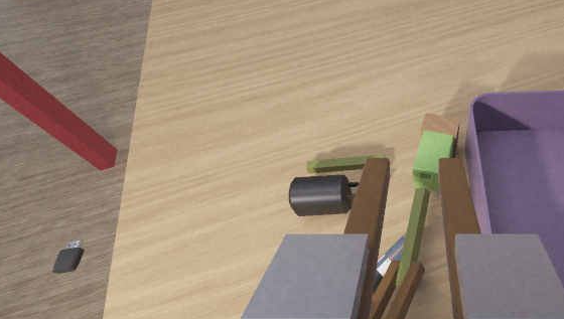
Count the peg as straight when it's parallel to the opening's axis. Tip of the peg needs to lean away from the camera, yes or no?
Yes

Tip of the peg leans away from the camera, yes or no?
No

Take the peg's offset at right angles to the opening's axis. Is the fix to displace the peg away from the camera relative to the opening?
Yes

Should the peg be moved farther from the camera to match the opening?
Yes

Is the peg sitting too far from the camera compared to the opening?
No

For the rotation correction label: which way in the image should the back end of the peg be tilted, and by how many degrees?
Left, 3°

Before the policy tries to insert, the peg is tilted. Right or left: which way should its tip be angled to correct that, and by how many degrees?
Right, 3 degrees

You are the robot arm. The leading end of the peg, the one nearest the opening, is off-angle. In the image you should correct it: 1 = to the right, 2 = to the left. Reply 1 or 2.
1
